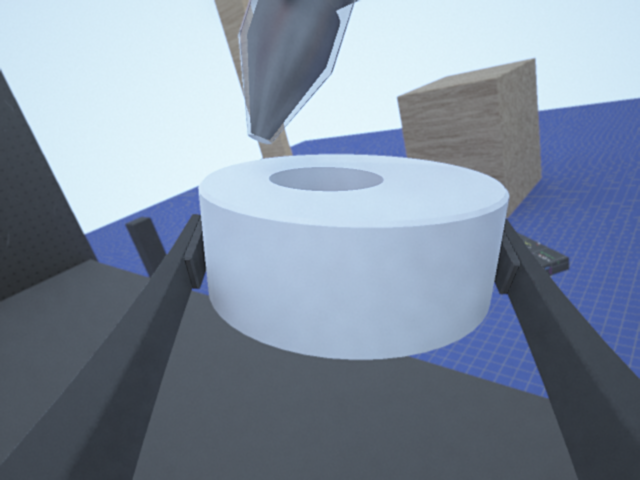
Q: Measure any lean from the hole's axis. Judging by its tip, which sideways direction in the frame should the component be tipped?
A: Right
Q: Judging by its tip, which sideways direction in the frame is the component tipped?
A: Left
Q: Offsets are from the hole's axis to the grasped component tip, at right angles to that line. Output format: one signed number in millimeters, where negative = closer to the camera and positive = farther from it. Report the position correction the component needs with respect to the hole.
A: -1.7
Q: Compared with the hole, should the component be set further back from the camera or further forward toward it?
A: Further forward
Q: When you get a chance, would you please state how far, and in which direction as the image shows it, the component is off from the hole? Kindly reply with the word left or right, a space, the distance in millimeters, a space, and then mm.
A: left 13.4 mm
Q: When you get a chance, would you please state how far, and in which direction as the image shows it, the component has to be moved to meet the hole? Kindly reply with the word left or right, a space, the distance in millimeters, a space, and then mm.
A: right 13.4 mm
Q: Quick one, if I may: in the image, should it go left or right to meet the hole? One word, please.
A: right
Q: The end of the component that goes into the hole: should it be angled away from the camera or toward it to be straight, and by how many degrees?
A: Away from the camera, 20.2°
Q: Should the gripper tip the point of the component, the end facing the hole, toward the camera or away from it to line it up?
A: Away from it
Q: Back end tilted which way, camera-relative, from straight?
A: Away from the camera.
